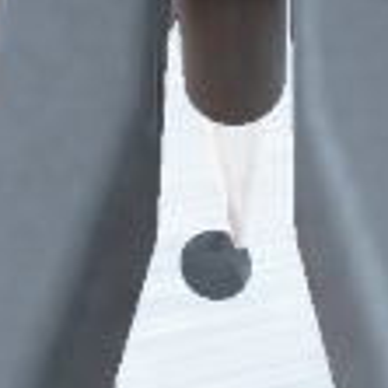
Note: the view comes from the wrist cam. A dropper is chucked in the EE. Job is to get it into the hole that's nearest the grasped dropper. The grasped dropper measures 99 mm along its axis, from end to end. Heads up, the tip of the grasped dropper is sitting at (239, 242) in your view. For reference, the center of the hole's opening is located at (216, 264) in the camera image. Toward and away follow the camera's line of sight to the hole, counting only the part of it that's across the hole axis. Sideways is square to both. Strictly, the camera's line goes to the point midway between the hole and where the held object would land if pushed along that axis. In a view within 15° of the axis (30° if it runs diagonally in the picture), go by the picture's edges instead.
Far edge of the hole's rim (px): (230, 233)
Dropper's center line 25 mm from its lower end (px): (236, 157)
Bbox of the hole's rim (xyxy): [179, 229, 252, 300]
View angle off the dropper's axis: 17°
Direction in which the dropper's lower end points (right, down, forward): [-0.02, 0.49, 0.87]
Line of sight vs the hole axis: 23°

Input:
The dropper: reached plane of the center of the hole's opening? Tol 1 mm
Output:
No
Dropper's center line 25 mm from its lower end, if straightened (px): (287, 139)
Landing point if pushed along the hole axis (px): (231, 258)

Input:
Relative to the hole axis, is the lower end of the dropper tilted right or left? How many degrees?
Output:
8° right

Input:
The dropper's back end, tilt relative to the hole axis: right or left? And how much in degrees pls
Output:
8° left

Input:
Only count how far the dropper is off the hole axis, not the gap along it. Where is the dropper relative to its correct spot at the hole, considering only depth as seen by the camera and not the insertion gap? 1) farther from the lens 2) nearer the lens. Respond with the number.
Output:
1

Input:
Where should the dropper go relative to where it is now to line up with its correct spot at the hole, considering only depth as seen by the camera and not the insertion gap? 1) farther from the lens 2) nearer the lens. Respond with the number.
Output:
2

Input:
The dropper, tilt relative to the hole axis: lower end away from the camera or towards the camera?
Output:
Away

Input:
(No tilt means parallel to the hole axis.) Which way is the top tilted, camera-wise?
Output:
Toward the camera.
